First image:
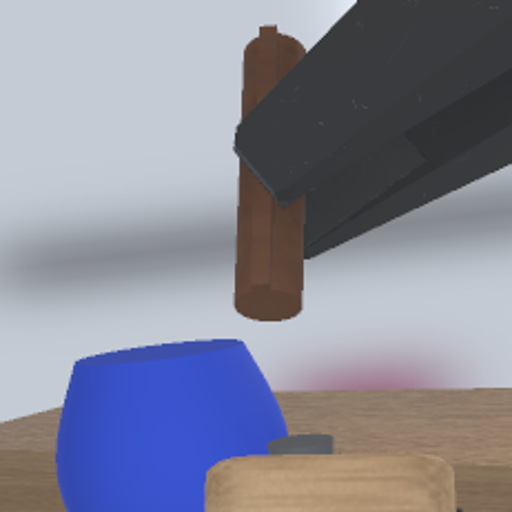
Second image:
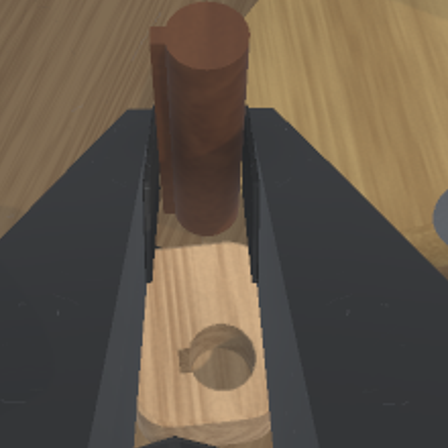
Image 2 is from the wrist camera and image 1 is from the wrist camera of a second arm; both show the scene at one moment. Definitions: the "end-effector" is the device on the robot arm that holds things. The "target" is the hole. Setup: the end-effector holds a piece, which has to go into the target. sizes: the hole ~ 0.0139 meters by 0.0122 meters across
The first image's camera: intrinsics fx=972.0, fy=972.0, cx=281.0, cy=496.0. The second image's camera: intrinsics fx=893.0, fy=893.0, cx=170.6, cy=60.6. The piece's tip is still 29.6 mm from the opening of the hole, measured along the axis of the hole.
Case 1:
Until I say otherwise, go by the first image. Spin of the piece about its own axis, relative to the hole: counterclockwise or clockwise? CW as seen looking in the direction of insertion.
clockwise
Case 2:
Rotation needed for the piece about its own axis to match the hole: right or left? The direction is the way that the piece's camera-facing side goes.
right
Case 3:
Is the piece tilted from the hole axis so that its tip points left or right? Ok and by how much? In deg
left, 1°
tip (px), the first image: (268, 306)
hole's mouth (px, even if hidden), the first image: (368, 489)
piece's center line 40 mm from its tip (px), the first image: (274, 88)
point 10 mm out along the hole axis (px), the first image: (366, 425)
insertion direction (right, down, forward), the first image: [0.00, 0.96, -0.28]
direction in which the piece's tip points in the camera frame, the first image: [-0.02, 0.96, -0.28]
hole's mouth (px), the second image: (221, 355)
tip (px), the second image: (206, 206)
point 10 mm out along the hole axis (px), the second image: (222, 335)
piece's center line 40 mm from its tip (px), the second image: (206, 64)
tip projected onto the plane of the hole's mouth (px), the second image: (205, 280)
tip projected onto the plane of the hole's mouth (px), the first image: (268, 488)
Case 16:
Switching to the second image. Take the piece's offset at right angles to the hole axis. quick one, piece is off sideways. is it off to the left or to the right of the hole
to the left
